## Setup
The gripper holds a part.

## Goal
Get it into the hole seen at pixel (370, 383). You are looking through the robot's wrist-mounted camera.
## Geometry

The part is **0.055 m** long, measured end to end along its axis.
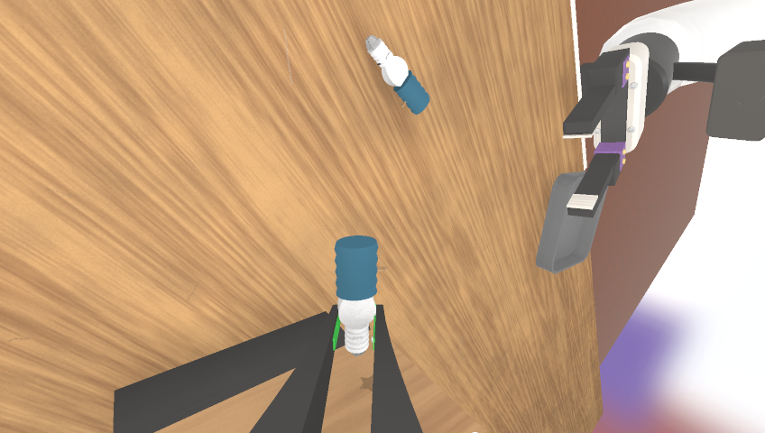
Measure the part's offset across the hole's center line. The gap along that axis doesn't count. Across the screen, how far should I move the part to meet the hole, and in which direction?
6 mm to the right
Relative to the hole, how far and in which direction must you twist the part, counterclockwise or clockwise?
Twist it 26° counterclockwise.
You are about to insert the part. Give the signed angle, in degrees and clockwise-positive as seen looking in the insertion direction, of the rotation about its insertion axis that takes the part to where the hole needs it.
-26°
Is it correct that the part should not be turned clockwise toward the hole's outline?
Yes
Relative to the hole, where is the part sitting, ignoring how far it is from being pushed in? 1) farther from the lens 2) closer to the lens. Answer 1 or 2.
1
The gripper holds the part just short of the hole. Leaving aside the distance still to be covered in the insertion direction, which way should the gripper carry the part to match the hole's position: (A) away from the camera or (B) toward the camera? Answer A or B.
B
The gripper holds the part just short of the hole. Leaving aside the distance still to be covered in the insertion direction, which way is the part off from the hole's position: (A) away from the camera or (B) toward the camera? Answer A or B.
A
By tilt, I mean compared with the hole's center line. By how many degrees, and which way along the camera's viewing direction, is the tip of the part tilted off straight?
4° away from the camera
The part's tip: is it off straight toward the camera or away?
Away, by 4°.
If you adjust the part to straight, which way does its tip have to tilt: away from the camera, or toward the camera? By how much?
Toward the camera, 4 degrees
